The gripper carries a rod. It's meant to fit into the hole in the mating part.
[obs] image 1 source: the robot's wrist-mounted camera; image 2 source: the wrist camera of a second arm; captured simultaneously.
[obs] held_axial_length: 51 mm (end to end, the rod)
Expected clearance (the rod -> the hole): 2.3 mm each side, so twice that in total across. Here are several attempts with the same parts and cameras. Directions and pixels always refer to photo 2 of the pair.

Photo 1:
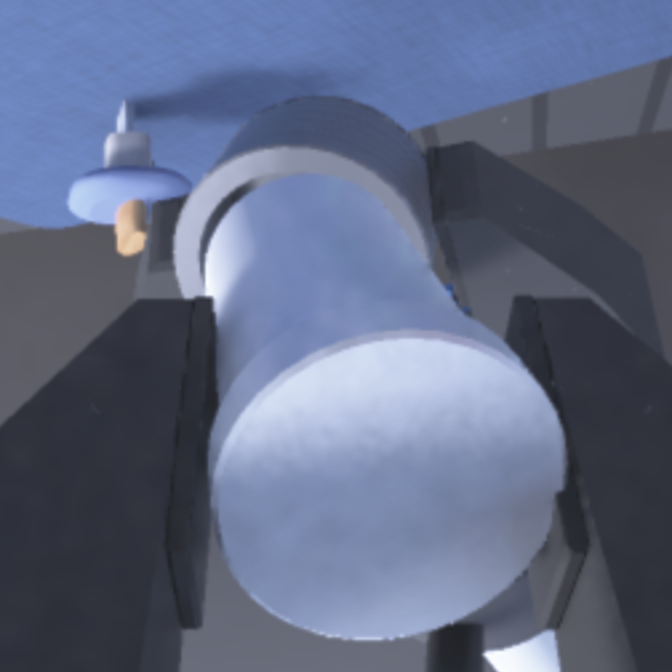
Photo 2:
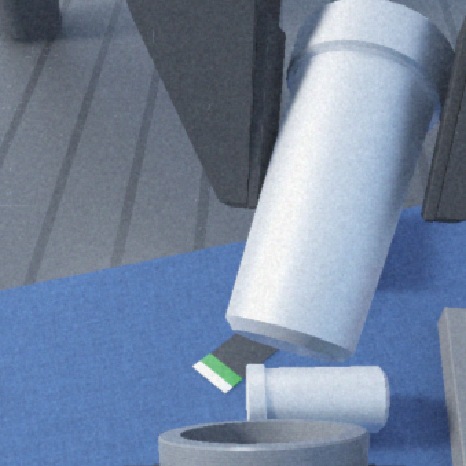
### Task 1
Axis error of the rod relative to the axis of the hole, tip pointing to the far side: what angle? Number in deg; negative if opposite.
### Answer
-3

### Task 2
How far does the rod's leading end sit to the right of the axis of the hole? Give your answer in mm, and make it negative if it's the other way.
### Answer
4.8

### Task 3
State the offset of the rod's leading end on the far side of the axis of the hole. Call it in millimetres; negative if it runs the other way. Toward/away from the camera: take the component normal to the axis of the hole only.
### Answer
7.3

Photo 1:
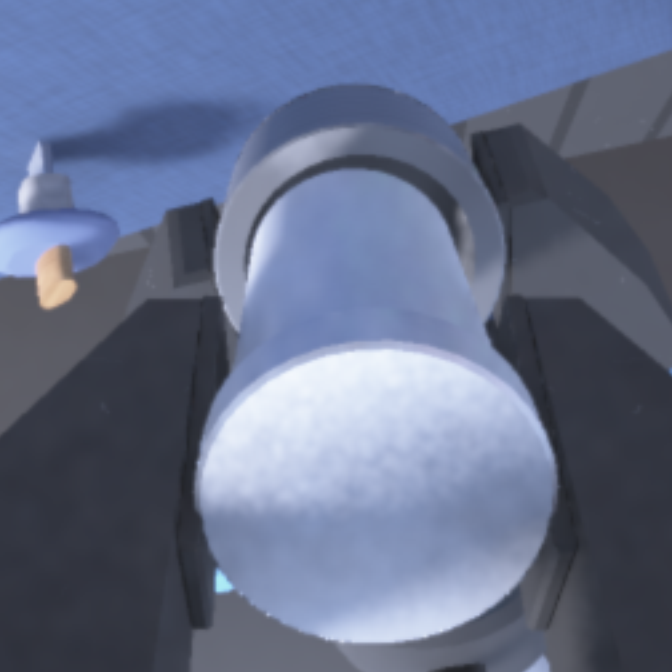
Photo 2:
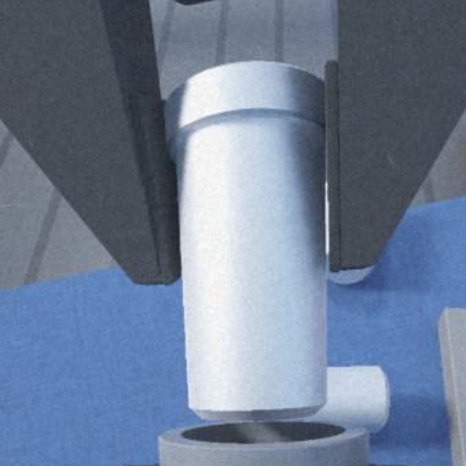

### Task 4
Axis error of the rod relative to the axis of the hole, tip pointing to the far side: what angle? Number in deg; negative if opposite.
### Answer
0

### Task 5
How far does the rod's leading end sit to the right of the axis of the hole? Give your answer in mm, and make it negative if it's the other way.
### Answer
-0.7

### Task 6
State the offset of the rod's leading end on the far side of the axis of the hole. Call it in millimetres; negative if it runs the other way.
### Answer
2.0

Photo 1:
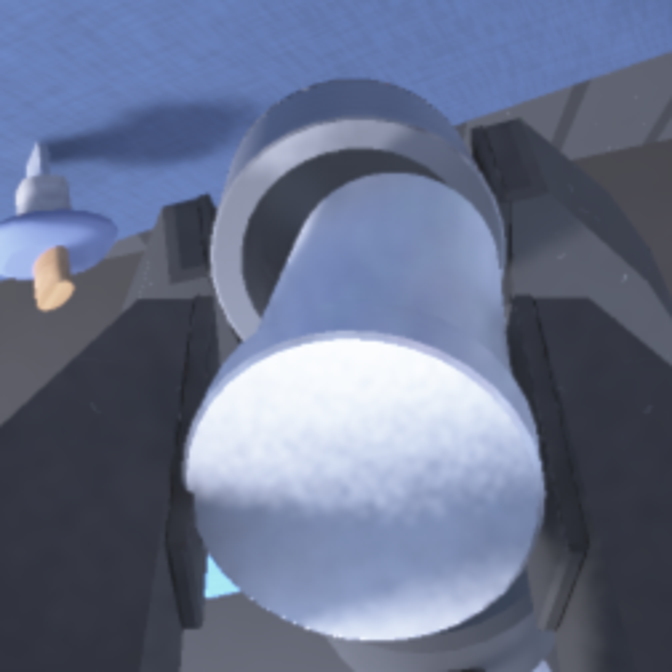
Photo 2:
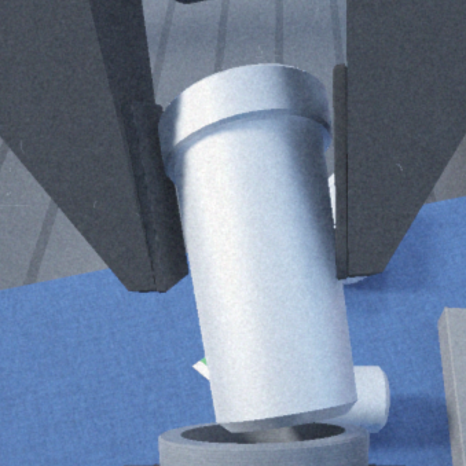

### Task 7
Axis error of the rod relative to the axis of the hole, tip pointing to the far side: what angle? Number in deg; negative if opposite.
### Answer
-2

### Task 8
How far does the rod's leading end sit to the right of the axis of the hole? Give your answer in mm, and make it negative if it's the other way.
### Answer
4.6

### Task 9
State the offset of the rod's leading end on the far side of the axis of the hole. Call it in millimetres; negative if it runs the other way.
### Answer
-0.7

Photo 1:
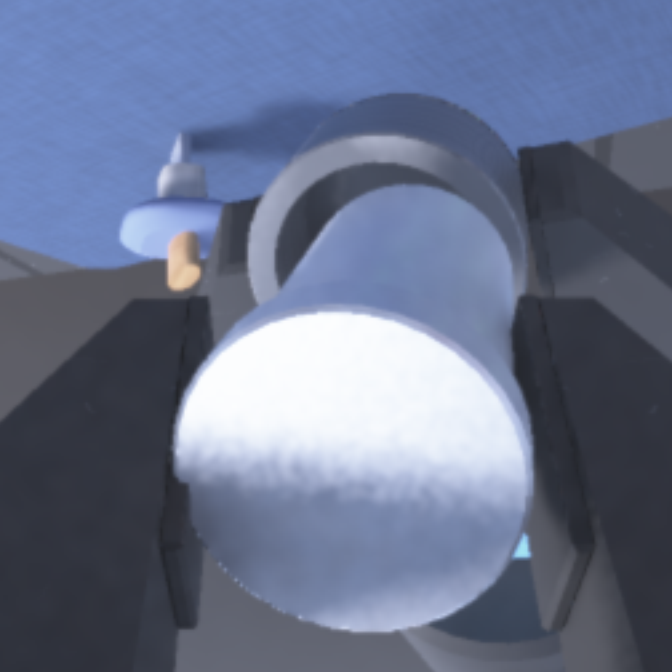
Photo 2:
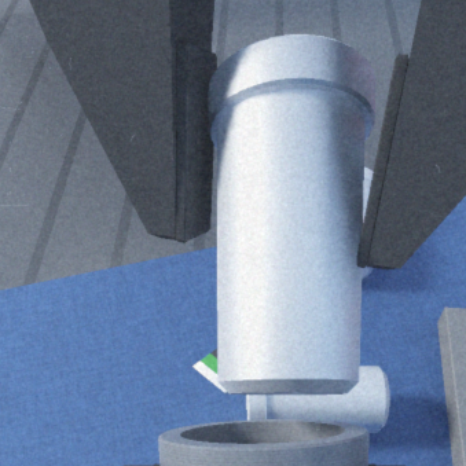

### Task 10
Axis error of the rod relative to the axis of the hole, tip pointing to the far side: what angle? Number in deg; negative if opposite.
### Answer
-5

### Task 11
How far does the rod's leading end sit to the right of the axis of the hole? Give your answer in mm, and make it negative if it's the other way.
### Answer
4.7

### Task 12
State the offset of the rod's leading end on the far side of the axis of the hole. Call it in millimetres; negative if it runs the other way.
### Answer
1.0
